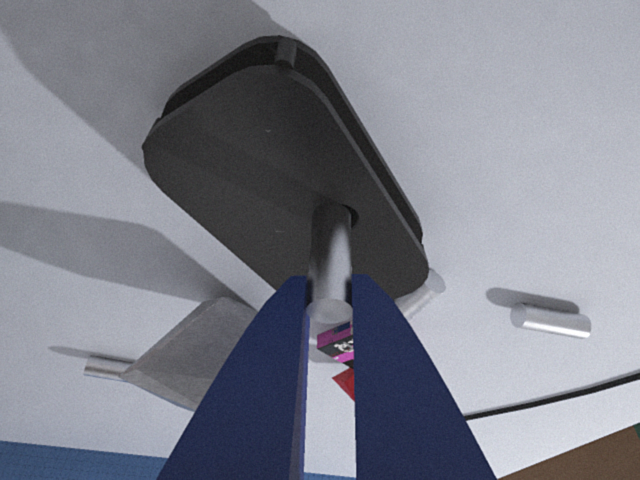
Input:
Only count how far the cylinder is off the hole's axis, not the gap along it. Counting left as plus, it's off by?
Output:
2.0 mm
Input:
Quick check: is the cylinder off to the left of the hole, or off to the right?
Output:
It's off to the left.
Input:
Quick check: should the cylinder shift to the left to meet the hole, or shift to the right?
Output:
It should shift to the right.
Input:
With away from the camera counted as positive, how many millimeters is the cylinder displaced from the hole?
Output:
-1.4 mm
